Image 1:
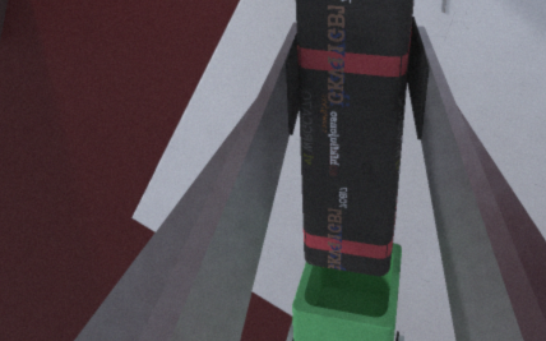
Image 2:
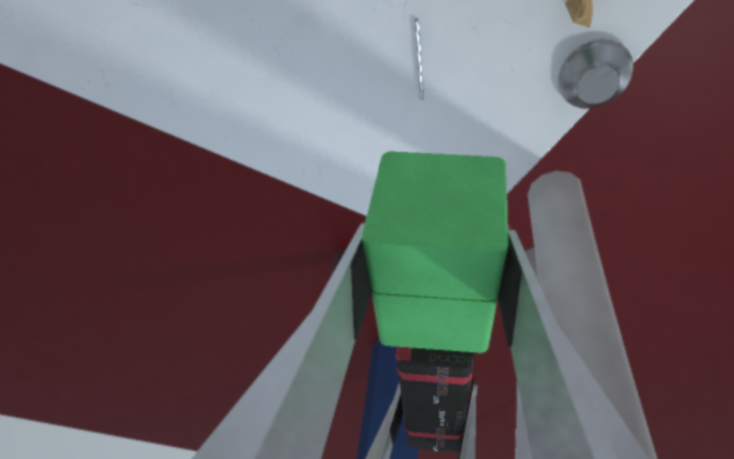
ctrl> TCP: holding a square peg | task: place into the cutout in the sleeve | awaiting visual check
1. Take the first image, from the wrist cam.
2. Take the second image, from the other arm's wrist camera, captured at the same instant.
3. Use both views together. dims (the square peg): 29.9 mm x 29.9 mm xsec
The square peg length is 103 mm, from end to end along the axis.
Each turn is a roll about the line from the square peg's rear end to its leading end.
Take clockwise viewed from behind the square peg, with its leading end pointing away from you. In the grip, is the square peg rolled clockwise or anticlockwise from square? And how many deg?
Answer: Clockwise, 8 degrees

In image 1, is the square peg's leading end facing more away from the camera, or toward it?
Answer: Away

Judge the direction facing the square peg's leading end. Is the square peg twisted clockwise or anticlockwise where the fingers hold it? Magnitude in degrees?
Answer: Anticlockwise, 8 degrees
